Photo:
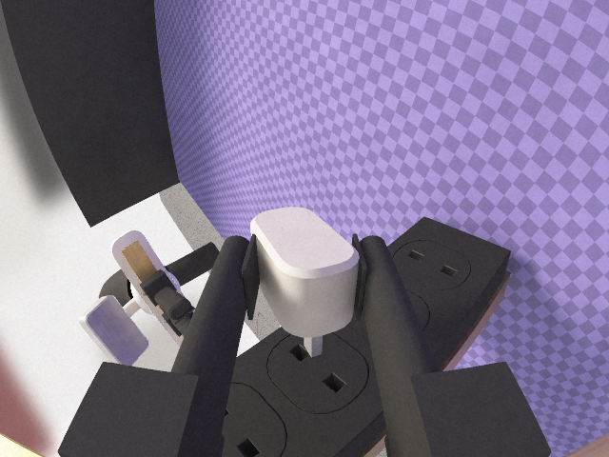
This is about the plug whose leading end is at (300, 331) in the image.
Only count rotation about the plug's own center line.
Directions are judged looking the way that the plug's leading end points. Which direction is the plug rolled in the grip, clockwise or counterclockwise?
counterclockwise

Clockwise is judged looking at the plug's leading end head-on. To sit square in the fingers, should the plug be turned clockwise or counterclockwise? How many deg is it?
counterclockwise, 23.9°
